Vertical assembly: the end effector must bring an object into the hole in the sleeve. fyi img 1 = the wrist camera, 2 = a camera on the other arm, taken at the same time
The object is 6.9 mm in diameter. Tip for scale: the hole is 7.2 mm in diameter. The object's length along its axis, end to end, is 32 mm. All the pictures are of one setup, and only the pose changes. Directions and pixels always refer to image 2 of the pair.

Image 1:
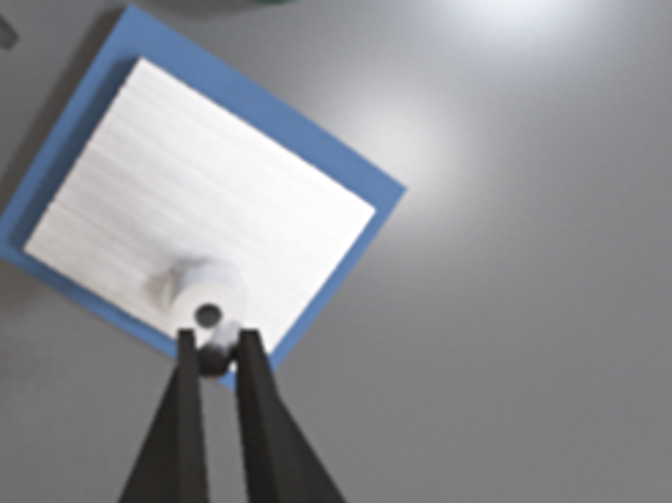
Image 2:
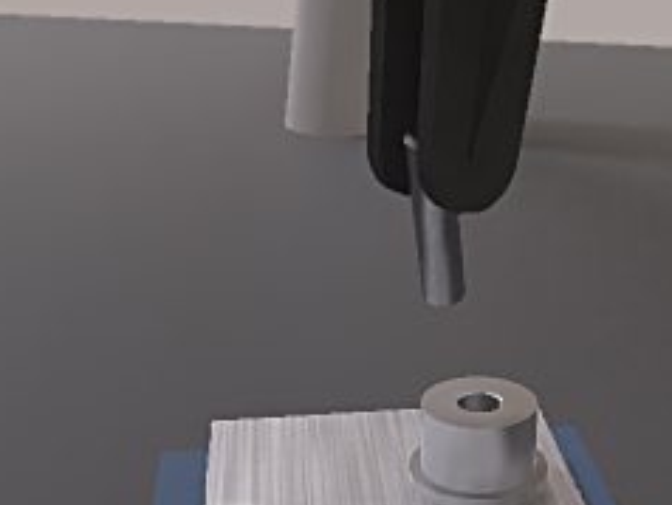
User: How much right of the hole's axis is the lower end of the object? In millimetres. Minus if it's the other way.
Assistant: -6
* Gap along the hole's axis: 18 mm

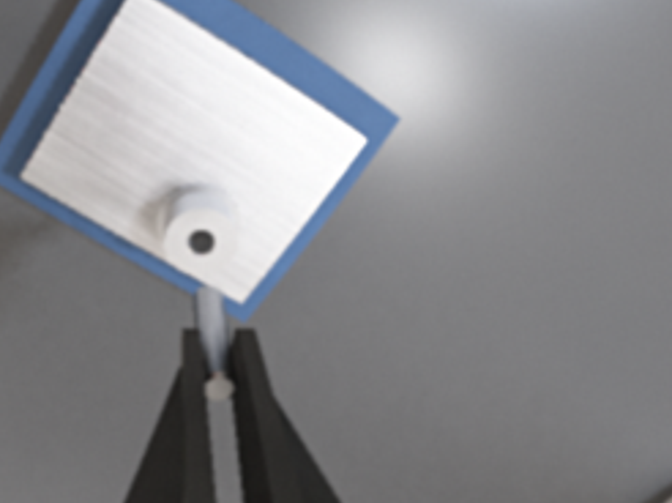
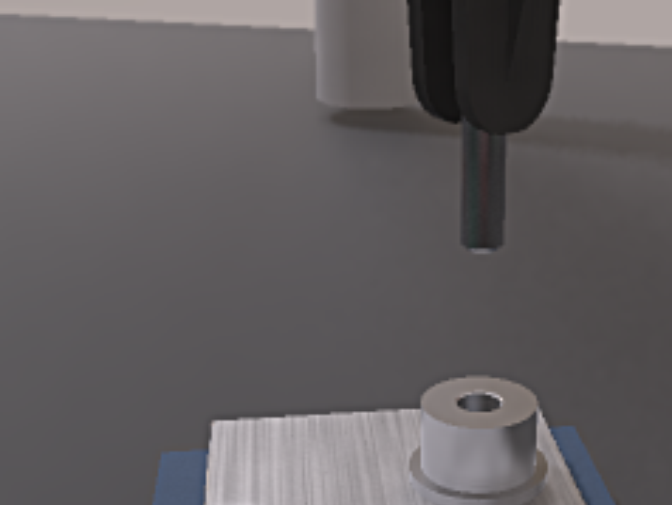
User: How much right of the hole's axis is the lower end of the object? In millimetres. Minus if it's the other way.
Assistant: 0
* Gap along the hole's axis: 27 mm

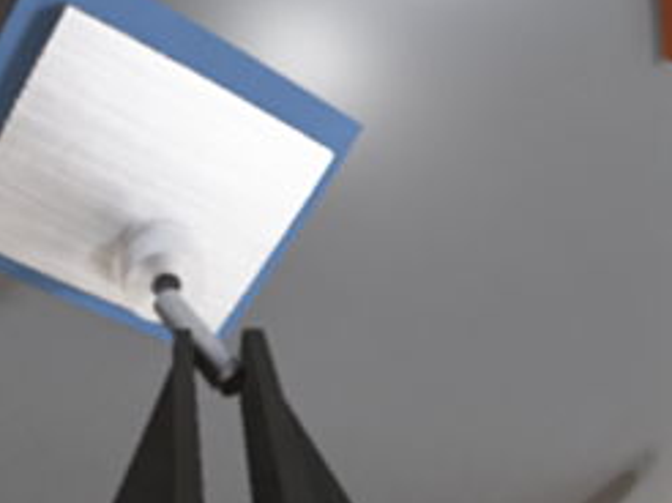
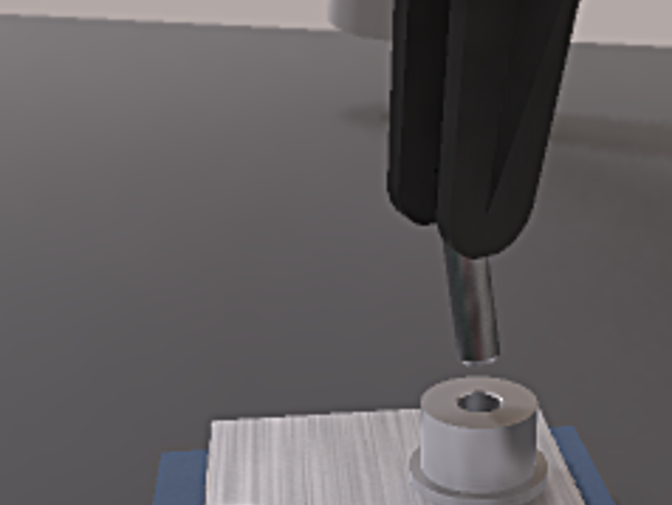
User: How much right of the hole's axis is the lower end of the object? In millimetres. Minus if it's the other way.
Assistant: 0
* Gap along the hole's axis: 8 mm

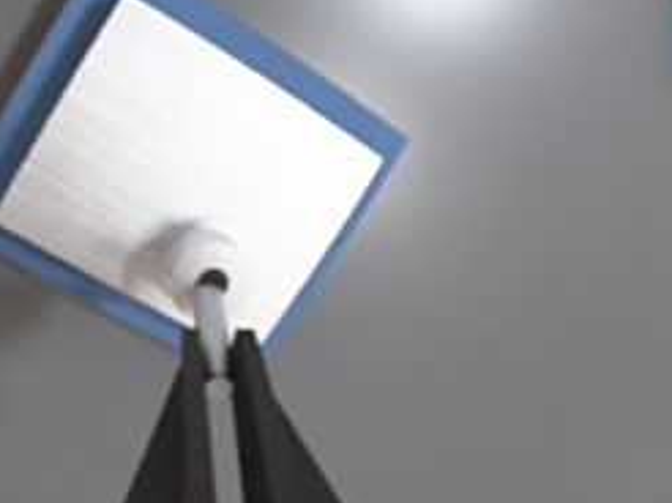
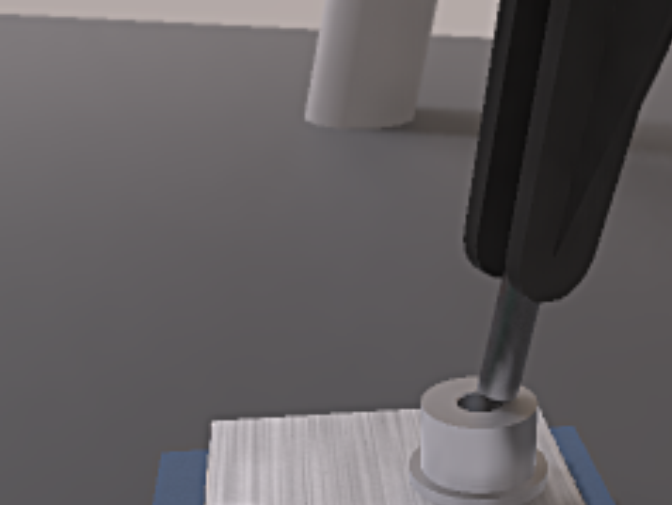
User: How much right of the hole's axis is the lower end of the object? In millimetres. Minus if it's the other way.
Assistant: 3
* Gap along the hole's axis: 1 mm
